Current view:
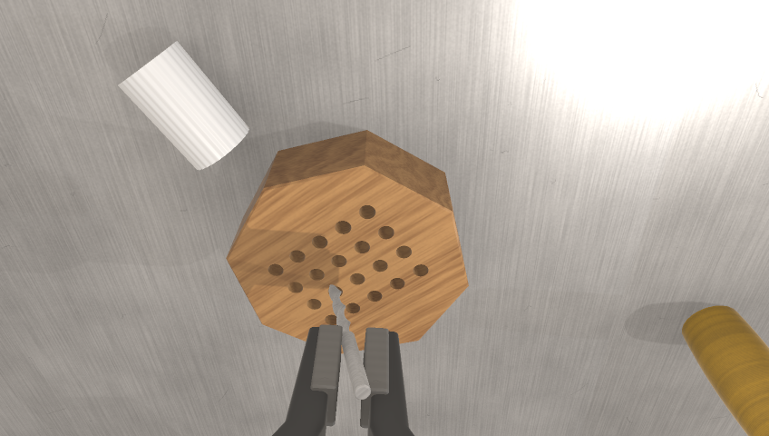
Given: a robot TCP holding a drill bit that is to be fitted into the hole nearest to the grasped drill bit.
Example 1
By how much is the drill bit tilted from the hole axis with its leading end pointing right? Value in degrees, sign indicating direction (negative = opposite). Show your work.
Leading end at [334, 288]
50 mm back along its center line: [358, 378]
If it were straight, that would be at [317, 424]
The difference has a component of 34.6 px right
At about 4.08 px/mm, that's 34.6 / 4.08 = 8.5 mm
Its rear end leans asin(8.5 / 50) = 10° that way, so its leading end points left
Answer: -10
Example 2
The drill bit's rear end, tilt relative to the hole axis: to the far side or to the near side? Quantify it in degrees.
near side, 18°
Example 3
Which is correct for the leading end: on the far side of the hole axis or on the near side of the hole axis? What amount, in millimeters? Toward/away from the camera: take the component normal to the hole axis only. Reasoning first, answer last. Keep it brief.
Leading end at [334, 288], hole at [335, 291]
Gap along the axis ≈ 0.5 mm
Pushed straight in, it lands at [334, 287]
Its miss has a component of 4.0 px to the near side
Scale that way ≈ 2.24 px/mm
Offset = 4.0 / 2.24 = 1.8 mm
Answer: near side, 1.8 mm
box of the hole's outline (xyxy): [327, 286, 342, 297]
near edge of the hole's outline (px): [336, 286]
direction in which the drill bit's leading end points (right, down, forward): [-0.21, -0.30, 0.93]
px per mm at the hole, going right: 3.0
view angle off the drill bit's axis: 26°
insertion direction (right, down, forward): [0.00, -0.56, 0.83]
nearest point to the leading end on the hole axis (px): [335, 292]
